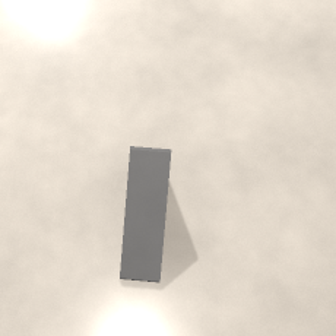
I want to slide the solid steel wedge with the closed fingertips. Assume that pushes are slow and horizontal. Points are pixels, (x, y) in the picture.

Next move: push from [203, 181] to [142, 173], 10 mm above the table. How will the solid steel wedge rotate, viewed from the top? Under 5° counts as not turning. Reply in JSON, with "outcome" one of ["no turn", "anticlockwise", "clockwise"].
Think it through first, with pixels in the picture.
In the picture, it goes mostly left.
The center of mass is at [146, 202].
The push's line passes above the center of mass.
Pushing left, above the center of mass, turns it counterclockwise.
Answer: {"outcome": "anticlockwise"}
